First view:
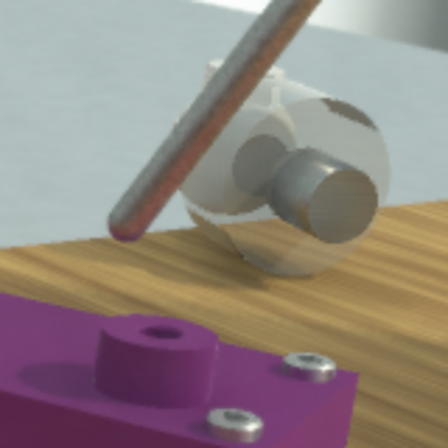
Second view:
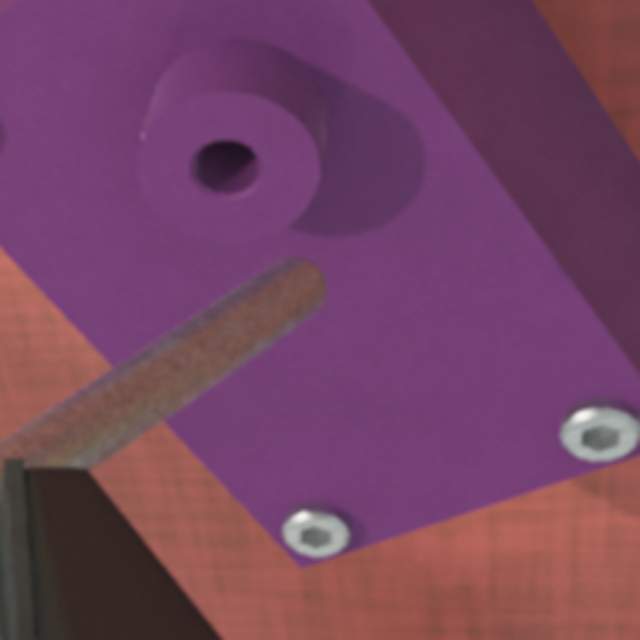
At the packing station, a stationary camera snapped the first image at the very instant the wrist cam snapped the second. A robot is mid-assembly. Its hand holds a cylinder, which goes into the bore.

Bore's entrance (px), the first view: [159, 331]
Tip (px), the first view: [115, 238]
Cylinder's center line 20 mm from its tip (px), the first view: [216, 104]
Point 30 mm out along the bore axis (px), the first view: [194, 95]
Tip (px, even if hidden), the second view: [310, 278]
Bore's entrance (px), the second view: [226, 170]
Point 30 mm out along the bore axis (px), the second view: [173, 420]
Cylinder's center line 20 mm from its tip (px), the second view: [159, 380]
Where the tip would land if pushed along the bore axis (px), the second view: [323, 184]
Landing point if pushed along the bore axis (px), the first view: [102, 332]

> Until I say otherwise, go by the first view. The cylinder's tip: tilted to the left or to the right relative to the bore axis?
Left

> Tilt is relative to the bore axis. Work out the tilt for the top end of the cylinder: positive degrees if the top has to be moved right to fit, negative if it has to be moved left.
-29°

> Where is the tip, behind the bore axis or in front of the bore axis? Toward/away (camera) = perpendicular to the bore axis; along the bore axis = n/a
In front

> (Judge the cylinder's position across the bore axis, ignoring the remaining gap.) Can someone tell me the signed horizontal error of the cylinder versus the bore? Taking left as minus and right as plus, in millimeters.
-7.0 mm

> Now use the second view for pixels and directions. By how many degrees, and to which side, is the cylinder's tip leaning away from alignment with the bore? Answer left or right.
28 degrees, right

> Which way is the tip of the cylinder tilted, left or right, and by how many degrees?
Right, 28 degrees
